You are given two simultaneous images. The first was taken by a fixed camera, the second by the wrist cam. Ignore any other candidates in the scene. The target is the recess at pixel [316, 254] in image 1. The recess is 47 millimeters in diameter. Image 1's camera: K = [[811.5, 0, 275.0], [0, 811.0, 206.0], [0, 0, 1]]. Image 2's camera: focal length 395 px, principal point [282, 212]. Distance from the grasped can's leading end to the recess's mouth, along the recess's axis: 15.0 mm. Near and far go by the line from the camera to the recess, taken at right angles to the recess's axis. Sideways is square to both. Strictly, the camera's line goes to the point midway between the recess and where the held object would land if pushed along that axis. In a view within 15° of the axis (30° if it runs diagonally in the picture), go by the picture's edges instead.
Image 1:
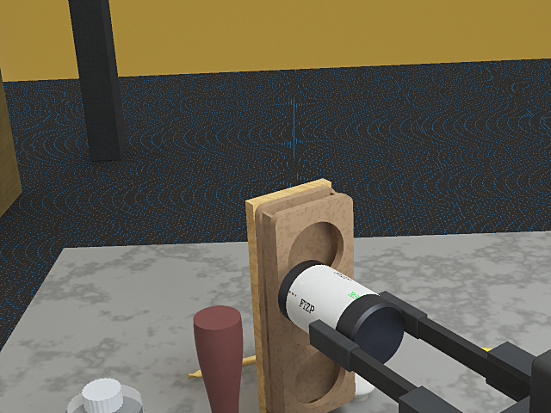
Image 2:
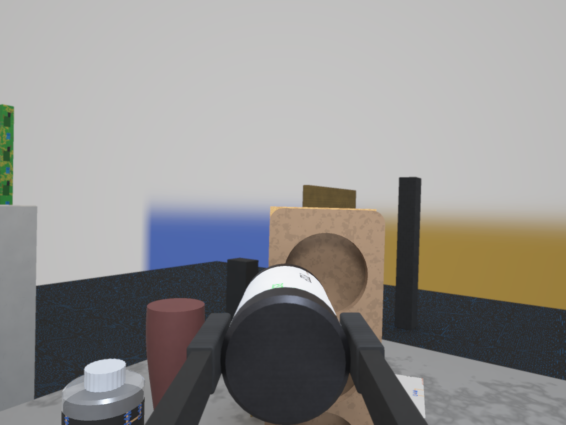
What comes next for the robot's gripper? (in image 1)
Move the grasped can 24.8 mm up in the image and 7.8 mm away from the camera. Then push it straight in.
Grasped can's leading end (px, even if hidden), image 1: [303, 289]
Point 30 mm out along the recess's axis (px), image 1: [343, 269]
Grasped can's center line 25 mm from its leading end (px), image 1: [326, 304]
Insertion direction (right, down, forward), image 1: [-0.56, -0.29, 0.78]
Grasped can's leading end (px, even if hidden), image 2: [285, 304]
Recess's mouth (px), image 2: [325, 274]
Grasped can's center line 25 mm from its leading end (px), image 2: [285, 318]
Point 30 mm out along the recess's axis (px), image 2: [332, 285]
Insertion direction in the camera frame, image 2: [0.00, -0.02, 1.00]
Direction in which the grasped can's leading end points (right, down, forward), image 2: [0.00, -0.02, 1.00]
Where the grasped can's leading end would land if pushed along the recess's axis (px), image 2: [285, 297]
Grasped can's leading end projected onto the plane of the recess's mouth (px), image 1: [290, 281]
